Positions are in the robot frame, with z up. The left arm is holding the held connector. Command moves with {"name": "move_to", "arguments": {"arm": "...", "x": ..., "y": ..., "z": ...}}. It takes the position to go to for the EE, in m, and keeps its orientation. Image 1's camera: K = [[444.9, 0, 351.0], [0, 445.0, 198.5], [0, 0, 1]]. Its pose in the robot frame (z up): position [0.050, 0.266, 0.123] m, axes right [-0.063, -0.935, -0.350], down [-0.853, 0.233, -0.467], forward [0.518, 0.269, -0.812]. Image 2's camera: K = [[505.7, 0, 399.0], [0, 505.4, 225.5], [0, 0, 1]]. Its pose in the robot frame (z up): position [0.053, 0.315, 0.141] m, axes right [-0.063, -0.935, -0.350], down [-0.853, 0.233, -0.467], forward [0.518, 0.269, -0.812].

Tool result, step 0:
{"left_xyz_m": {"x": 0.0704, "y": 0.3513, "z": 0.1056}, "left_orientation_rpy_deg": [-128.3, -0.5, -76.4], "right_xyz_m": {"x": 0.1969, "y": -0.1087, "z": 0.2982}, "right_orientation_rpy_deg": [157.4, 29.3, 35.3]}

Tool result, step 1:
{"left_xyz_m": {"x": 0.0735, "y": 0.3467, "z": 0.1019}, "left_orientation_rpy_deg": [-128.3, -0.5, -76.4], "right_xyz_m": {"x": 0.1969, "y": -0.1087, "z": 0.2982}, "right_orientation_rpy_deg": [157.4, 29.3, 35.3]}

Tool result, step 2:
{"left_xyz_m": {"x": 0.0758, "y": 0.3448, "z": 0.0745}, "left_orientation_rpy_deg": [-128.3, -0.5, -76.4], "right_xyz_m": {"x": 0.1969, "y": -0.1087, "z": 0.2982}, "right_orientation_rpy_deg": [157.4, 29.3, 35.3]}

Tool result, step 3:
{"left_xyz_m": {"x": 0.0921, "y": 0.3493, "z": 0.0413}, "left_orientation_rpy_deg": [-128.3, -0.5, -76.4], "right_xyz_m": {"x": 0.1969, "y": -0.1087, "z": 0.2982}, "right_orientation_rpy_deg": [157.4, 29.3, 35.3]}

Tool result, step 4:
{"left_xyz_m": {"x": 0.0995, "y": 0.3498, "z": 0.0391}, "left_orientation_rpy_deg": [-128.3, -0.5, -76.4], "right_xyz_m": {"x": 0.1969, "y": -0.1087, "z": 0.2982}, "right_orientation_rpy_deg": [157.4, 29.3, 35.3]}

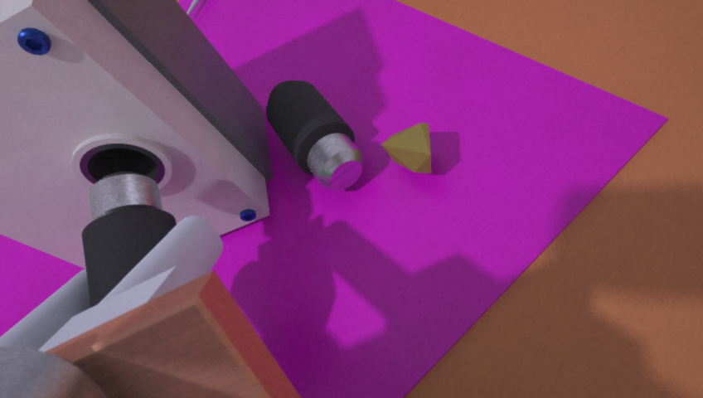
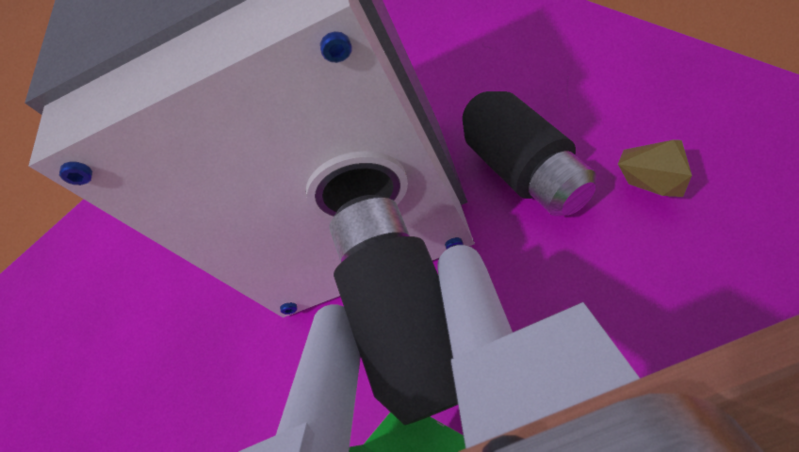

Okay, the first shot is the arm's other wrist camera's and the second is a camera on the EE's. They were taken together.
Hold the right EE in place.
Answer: {"name": "move_to", "arguments": {"arm": "right", "x": 0.1969, "y": -0.1087, "z": 0.2982}}

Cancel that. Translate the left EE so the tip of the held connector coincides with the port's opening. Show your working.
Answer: Now at {"x": 0.0995, "y": 0.3498, "z": 0.0391}
Move by {"x": 0.0043, "y": 0.0001, "z": 0.0007}
x: 0.0995 + 0.0043 = 0.1038
y: 0.3498 + 0.0001 = 0.3499
z: 0.0391 + 0.0007 = 0.0398
Final answer: {"name": "move_to", "arguments": {"arm": "left", "x": 0.1038, "y": 0.3499, "z": 0.0398}}
